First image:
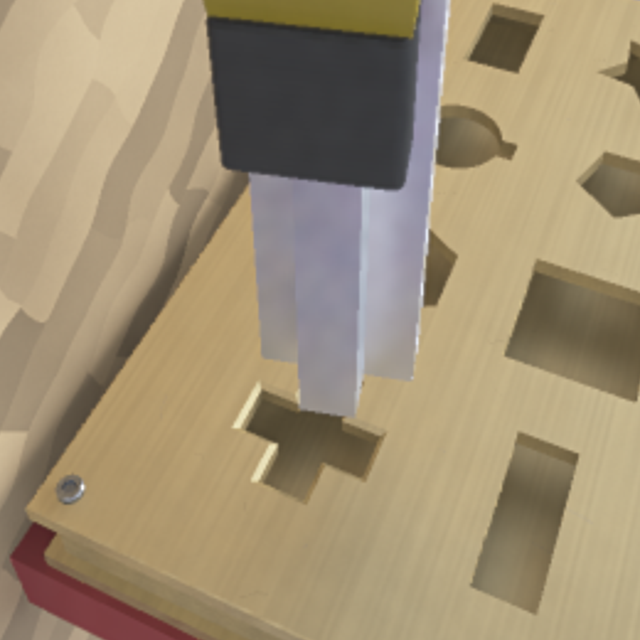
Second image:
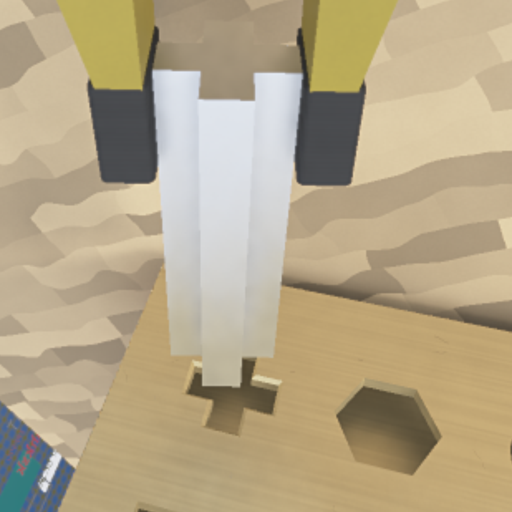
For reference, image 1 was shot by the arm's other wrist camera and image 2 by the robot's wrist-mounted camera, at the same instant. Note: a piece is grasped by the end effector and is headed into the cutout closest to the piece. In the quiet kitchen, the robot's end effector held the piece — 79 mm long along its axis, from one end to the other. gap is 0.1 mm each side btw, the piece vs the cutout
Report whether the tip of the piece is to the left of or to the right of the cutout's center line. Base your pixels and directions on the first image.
right
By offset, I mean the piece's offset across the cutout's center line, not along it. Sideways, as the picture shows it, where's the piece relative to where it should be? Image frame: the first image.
Too far right
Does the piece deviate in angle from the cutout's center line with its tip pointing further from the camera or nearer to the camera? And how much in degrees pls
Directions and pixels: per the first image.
0°
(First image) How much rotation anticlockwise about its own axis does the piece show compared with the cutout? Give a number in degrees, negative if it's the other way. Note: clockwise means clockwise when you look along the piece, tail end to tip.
+13
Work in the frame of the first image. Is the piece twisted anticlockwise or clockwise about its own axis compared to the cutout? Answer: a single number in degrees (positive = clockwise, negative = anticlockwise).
-13
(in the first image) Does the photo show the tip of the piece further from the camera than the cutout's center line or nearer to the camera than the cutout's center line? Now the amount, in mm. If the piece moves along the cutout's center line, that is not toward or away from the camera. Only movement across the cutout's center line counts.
nearer, 3.8 mm
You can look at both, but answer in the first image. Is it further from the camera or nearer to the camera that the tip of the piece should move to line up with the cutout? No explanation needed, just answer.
further
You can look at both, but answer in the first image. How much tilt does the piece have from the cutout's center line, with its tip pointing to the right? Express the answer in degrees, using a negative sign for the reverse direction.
0
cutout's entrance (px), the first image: x=309, y=429
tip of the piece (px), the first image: x=341, y=347
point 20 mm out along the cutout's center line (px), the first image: x=307, y=365
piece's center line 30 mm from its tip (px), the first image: x=342, y=219
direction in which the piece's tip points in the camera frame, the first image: [-0.01, 0.78, 0.63]
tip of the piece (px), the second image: x=222, y=340
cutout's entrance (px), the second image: x=232, y=387
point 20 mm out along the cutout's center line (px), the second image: x=233, y=344
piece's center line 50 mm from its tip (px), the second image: x=225, y=187
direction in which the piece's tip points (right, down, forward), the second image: [-0.01, 0.77, 0.64]
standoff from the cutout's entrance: 30.5 mm
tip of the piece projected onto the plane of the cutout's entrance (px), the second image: x=222, y=408
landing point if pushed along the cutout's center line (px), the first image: x=340, y=448
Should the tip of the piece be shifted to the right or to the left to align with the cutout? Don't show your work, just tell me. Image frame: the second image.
right
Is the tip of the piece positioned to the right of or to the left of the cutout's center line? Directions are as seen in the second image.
left
